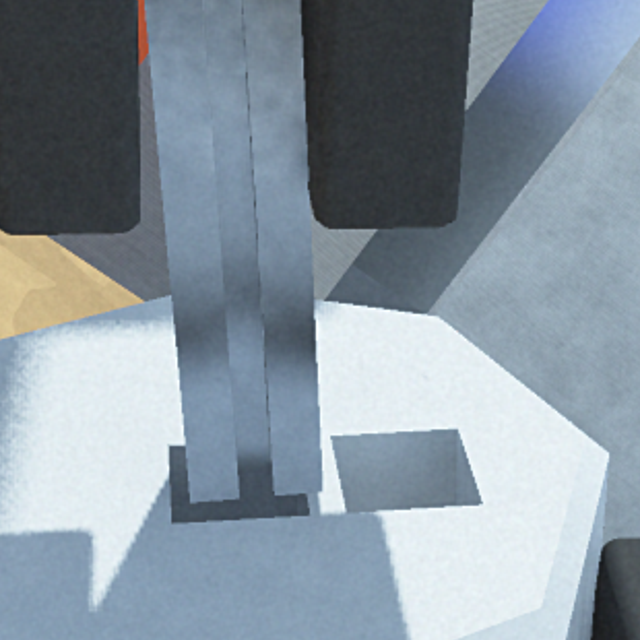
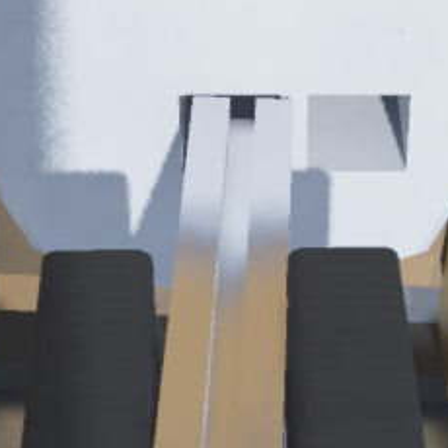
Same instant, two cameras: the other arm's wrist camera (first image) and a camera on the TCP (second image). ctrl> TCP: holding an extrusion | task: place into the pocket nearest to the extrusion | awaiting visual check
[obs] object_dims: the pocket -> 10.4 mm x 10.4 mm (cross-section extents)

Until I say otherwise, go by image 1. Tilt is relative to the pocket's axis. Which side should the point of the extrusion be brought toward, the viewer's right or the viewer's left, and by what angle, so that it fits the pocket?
The viewer's left, 2°
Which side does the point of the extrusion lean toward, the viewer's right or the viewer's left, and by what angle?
The viewer's right, 2°
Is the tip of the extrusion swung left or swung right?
It's swung right.
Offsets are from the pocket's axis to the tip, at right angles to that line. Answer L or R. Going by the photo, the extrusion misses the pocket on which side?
R
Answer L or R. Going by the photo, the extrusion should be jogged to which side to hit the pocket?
L
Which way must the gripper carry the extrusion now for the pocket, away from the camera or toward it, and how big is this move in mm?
Toward the camera, 1.0 mm.
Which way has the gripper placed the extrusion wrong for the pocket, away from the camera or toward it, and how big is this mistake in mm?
Away from the camera, 1.0 mm.
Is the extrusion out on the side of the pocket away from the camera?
Yes
